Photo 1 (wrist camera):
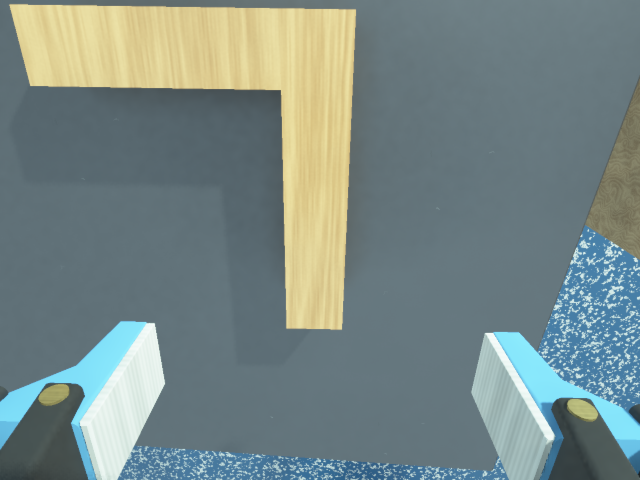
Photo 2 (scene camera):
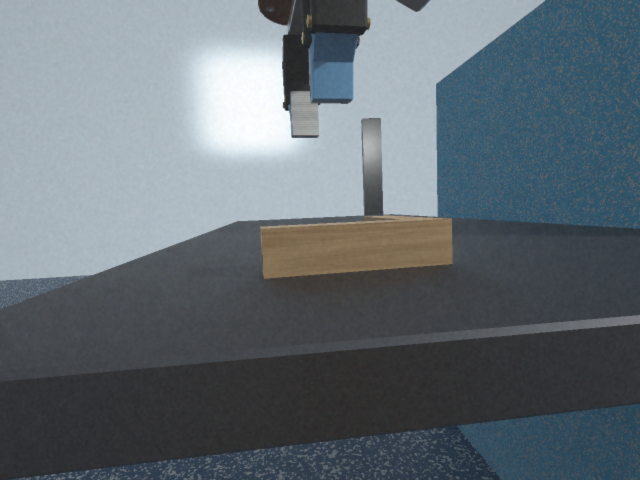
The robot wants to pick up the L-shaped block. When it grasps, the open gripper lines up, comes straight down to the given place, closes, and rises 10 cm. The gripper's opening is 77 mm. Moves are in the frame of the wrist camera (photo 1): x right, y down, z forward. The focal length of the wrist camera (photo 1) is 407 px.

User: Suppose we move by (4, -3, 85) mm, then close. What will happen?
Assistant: It's held firmly, and lifts cleanly.

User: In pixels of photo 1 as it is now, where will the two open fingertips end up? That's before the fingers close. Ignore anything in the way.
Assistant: (242, 295) and (412, 299)

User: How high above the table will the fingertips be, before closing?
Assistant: 8 mm

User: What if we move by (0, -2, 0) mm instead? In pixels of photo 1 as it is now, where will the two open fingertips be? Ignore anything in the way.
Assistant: (160, 345) and (477, 354)

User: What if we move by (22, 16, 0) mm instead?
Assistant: (250, 420) and (566, 430)

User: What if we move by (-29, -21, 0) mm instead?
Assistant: (40, 268) and (356, 277)

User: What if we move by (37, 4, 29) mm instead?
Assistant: (314, 339) and (558, 346)

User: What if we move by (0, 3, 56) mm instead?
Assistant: (218, 319) and (420, 325)

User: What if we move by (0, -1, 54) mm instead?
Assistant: (216, 311) and (421, 316)
